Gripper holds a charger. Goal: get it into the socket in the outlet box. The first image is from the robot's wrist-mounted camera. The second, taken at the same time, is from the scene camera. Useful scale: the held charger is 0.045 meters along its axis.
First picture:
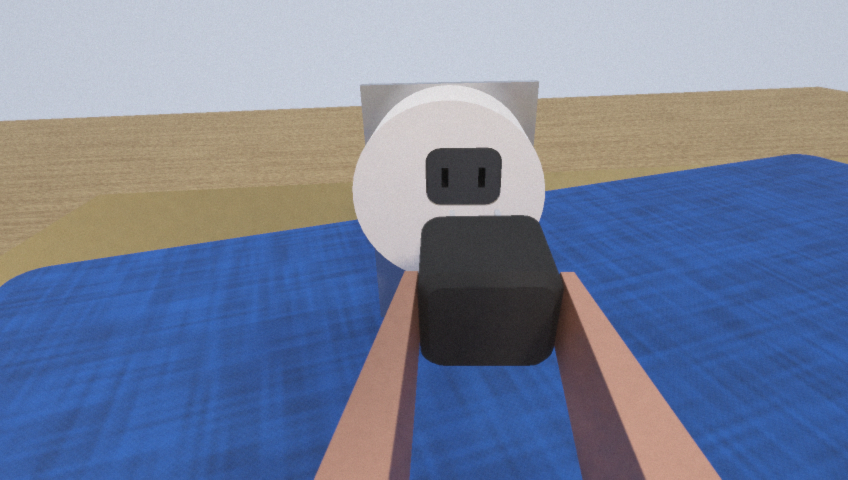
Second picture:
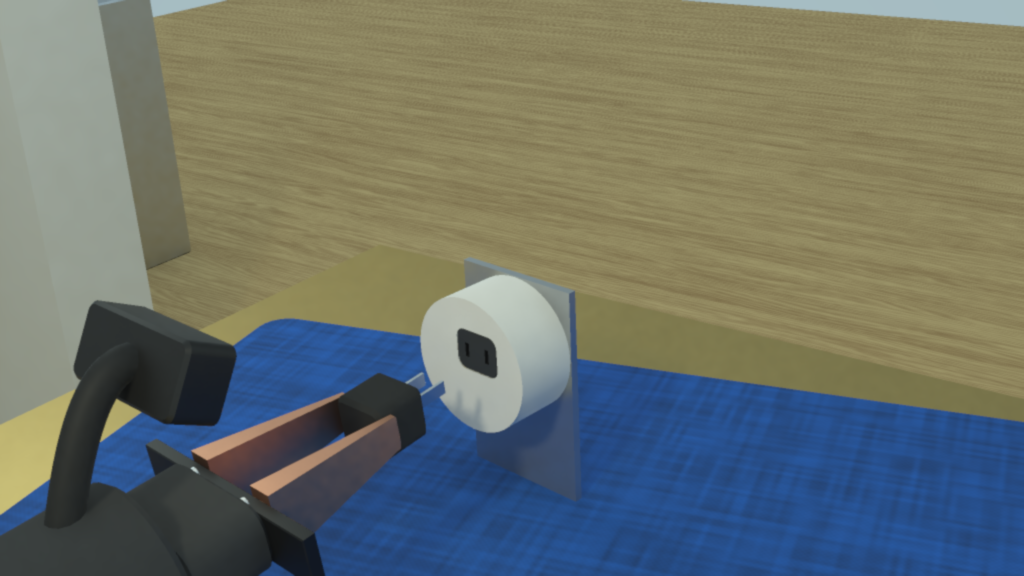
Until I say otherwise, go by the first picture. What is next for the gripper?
Tilt the charger's tail end 5.5° toward the camera, pivoting on its tip. Move the charger 2.4 mm left and 2.1 mm toward the camera. Then push it straight in.
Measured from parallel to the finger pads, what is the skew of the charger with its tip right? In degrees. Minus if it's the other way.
-1.8
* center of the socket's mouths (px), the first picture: [463, 177]
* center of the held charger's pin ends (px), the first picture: [474, 218]
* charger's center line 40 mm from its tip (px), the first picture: [487, 313]
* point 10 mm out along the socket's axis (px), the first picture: [463, 187]
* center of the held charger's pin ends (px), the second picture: [434, 382]
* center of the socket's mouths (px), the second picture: [476, 353]
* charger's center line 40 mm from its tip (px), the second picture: [368, 425]
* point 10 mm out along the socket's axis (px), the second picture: [461, 361]
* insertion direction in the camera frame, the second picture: [0.69, -0.32, 0.65]
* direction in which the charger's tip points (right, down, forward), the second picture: [0.66, -0.41, 0.63]
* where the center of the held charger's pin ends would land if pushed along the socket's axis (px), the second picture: [481, 358]
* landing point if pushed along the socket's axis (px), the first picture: [470, 182]
